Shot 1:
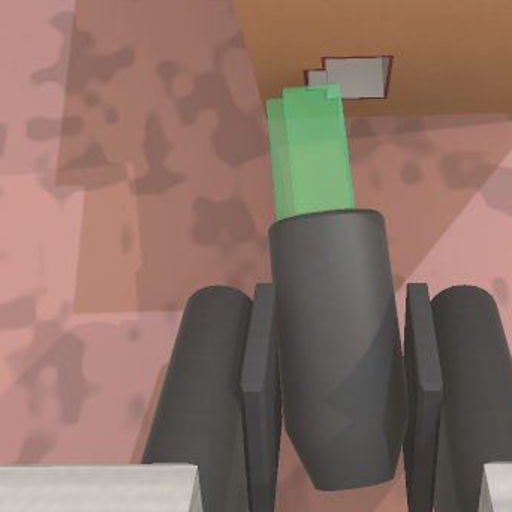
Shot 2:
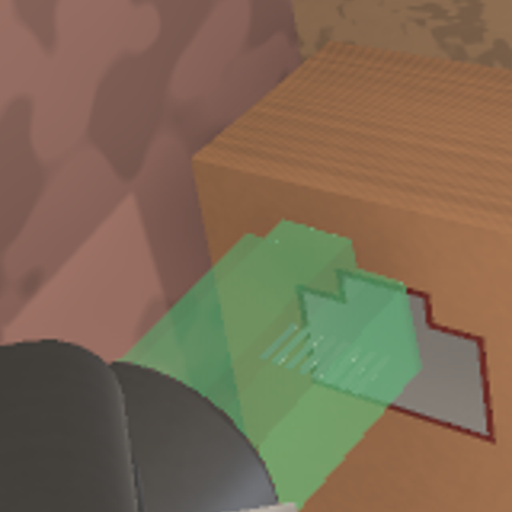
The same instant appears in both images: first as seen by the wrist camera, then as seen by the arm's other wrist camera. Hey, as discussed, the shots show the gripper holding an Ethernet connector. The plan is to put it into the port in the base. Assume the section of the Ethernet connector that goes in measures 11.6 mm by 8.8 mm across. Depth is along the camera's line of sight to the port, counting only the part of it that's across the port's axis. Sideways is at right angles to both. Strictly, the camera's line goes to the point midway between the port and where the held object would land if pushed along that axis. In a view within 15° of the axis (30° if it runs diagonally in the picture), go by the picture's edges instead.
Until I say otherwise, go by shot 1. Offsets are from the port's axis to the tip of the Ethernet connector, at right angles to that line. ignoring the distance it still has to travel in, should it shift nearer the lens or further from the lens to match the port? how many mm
nearer the lens, 2.5 mm

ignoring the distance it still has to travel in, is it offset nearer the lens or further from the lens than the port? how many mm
further from the lens, 2.5 mm

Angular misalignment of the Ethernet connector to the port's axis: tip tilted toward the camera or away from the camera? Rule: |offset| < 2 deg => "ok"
toward

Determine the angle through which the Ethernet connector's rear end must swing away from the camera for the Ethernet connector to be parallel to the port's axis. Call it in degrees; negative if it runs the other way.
-3

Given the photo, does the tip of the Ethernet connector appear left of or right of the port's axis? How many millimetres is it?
5.4 mm left

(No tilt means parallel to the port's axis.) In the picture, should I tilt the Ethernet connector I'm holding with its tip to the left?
No

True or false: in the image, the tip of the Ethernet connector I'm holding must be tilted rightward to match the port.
True
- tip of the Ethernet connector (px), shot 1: [312, 99]
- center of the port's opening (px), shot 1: [356, 79]
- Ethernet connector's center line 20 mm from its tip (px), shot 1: [330, 263]
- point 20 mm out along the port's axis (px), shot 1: [362, 244]
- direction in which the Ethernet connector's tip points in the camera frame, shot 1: [-0.12, -0.95, 0.30]
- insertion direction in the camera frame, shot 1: [-0.04, -0.93, 0.36]
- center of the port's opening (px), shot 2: [393, 361]
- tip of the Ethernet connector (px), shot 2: [334, 295]
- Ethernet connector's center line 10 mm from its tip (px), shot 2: [238, 398]
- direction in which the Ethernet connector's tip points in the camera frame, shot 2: [0.67, -0.54, 0.51]
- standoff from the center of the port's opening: 1.6 mm
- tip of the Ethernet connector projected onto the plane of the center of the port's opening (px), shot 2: [348, 282]
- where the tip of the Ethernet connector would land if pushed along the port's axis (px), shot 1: [312, 88]
